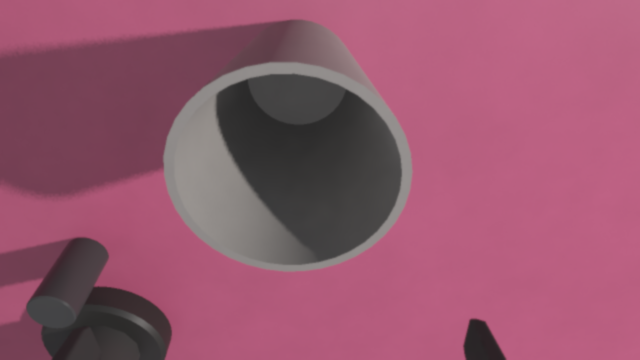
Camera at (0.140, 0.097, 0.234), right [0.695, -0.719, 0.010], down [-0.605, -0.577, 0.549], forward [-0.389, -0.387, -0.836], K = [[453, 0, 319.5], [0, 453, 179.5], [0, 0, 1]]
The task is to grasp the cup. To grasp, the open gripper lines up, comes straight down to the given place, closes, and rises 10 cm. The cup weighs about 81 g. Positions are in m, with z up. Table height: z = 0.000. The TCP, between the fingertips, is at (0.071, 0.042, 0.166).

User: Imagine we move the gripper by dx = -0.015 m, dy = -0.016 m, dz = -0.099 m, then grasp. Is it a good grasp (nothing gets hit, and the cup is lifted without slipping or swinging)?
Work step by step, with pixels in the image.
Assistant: Open fingertips: (202, 184) and (397, 179)
Their height above the table: 0.067 m
Way in: clear.
The fingers overlap it by 0.035 m from their tips.
Width at the pads: 0.077 m
Once gripped, the pads press on it about 20° from head-on.
Weight: about 81 g
Center of mass: (294, 115), 0.024 m horizontally from the middle of where it's gripped
The pads can hold that.
Answer: Yes
